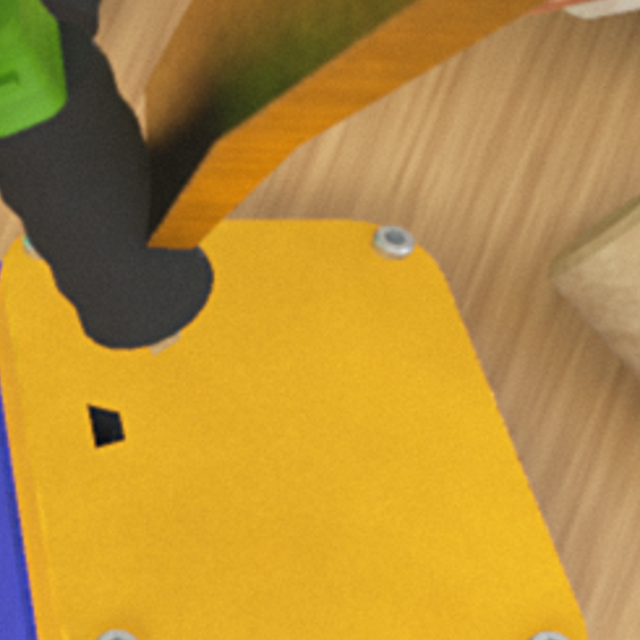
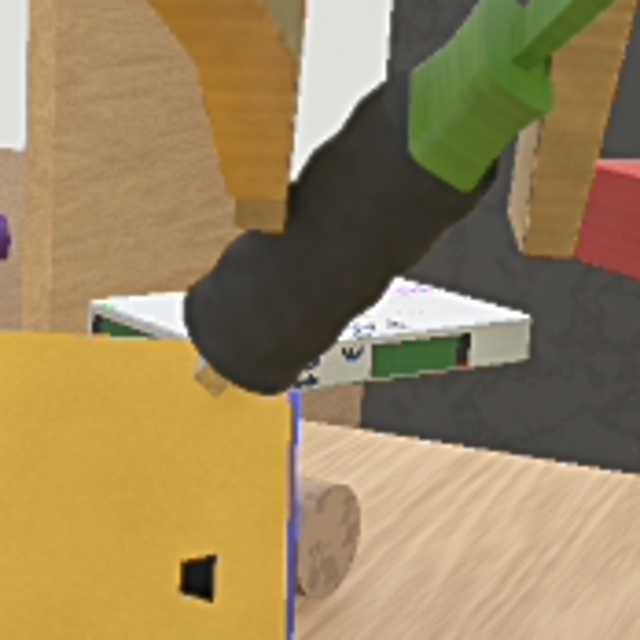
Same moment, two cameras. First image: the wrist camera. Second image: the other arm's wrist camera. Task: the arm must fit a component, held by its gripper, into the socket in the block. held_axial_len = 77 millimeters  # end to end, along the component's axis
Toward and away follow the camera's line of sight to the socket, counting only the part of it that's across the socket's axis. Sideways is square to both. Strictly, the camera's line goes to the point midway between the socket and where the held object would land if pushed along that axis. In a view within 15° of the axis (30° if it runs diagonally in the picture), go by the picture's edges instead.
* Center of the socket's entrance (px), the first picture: (106, 426)
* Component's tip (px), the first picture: (165, 330)
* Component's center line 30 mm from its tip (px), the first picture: (49, 124)
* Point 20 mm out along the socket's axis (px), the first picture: (146, 304)
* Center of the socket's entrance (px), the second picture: (197, 577)
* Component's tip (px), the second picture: (206, 371)
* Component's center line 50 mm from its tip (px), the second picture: (554, 12)
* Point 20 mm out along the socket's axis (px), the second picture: (203, 442)
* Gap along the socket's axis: 23 mm
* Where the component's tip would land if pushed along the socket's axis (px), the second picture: (199, 529)
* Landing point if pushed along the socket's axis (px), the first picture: (116, 471)
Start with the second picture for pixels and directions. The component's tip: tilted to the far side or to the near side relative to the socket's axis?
Far side
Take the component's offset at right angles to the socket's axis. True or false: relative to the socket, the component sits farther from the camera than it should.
True
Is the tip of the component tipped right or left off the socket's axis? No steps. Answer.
Left
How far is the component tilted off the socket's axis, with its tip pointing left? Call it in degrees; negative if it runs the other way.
32
